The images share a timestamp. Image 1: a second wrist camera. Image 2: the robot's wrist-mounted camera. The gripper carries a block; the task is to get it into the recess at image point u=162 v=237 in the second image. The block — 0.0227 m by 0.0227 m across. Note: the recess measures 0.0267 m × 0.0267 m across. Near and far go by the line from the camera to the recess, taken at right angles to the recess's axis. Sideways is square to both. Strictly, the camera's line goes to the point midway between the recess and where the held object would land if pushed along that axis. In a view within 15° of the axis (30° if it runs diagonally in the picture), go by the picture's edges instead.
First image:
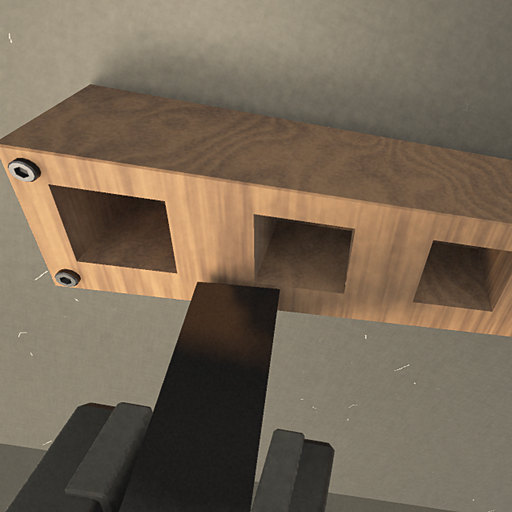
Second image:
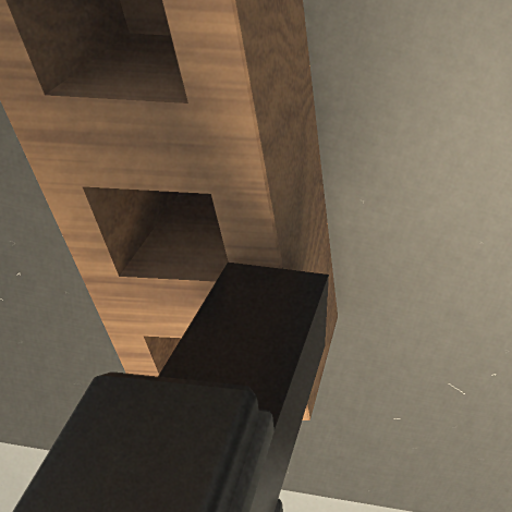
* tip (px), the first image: [237, 307]
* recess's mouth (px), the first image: [302, 257]
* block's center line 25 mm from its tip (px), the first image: [220, 385]
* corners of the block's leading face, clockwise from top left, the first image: [201, 281], [277, 288], [269, 330], [199, 325]
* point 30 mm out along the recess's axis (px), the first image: [278, 350]
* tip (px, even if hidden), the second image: [279, 303]
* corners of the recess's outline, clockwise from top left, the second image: [82, 186], [211, 193], [233, 282], [118, 276]
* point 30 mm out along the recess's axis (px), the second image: [80, 356]
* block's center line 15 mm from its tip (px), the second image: [257, 353]
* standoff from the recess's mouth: 1.4 mm
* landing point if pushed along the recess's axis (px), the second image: [281, 298]
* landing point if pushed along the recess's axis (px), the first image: [239, 303]
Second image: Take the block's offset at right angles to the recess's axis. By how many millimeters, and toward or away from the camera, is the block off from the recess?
4.6 mm away from the camera.
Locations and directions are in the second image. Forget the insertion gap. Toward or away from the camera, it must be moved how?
Toward the camera
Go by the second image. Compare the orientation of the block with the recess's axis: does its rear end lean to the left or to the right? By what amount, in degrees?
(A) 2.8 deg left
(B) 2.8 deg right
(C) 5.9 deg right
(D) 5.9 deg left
A
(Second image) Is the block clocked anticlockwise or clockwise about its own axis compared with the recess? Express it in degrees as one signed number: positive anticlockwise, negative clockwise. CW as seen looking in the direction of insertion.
-5.5
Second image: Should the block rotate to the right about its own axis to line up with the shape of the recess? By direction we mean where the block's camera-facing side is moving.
no
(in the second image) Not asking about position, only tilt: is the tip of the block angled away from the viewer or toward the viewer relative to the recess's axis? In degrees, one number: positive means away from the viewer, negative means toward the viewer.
6.2
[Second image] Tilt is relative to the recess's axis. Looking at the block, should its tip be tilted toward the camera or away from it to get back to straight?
toward
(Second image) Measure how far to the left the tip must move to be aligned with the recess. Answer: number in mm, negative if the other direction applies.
29.7
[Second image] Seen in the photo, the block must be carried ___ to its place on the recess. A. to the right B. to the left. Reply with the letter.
B
